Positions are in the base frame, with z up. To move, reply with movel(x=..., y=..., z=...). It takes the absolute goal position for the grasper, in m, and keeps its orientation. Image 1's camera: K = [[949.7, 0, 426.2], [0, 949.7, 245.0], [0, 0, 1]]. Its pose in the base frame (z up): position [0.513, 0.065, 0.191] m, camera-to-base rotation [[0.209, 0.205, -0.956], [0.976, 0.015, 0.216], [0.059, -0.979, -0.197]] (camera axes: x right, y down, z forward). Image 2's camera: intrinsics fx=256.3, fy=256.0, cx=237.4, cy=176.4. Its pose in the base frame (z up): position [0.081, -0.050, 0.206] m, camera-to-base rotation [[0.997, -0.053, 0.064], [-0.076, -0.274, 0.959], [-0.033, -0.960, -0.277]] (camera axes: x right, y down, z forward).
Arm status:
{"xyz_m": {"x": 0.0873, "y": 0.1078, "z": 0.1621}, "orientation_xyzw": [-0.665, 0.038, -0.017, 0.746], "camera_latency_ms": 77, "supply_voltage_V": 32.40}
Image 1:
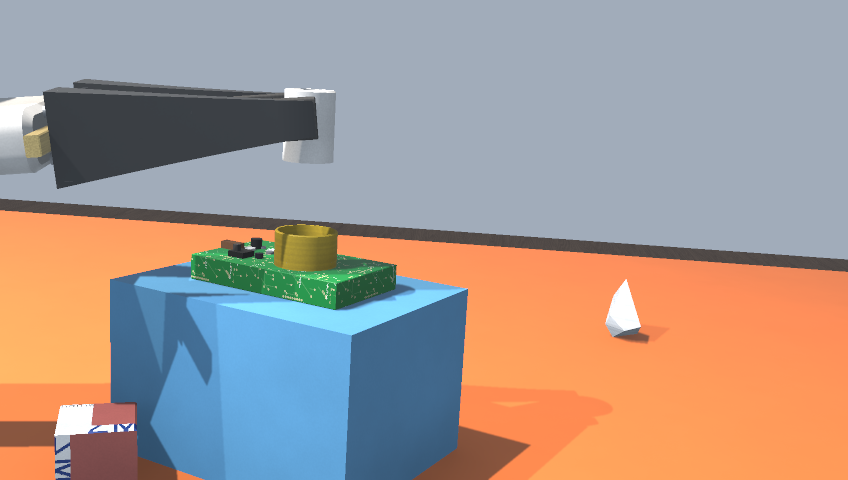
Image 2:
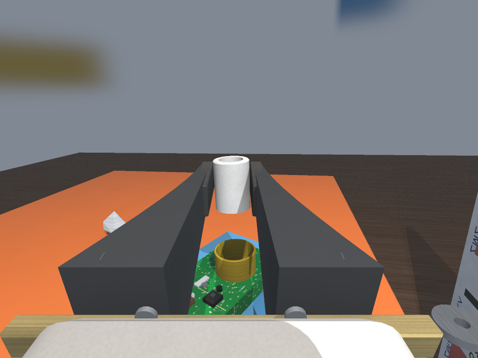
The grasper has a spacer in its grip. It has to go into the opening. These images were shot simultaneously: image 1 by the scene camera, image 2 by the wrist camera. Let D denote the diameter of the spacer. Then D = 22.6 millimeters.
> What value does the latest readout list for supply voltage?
32.40 V
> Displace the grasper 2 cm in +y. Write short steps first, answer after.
Now at {"x": 0.0873, "y": 0.1078, "z": 0.1621}
Move by {"x": 0.0000, "y": 0.0200, "z": 0.0000}
x: 0.0873 + 0.0000 = 0.0873
y: 0.1078 + 0.0200 = 0.1278
z: 0.1621 + 0.0000 = 0.1621
Answer: movel(x=0.0873, y=0.1278, z=0.1621)
